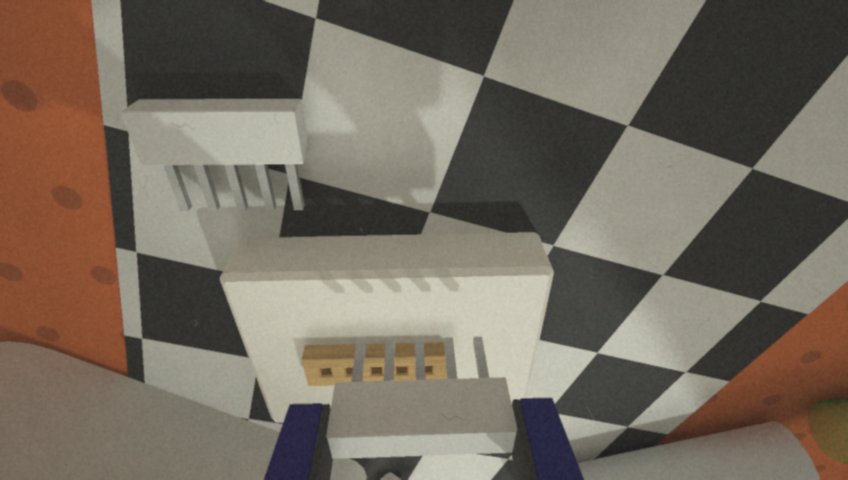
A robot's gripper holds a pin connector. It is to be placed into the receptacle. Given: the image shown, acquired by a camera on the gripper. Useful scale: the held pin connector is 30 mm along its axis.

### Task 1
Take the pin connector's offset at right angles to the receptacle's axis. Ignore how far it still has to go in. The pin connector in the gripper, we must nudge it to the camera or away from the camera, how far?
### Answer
Away from the camera, 22.3 mm.
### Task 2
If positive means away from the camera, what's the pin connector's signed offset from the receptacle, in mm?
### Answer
-22.3 mm
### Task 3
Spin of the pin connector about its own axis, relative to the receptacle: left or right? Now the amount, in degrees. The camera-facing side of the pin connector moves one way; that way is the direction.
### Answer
0°
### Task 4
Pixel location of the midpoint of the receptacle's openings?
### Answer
(376, 371)
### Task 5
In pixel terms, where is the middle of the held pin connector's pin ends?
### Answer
(419, 341)
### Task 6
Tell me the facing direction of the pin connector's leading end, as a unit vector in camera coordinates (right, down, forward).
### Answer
[-0.03, -0.58, 0.81]
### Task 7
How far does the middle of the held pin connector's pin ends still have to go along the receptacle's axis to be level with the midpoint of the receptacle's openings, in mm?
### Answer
6.7 mm
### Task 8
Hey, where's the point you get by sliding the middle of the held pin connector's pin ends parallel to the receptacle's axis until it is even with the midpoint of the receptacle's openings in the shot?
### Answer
(419, 323)
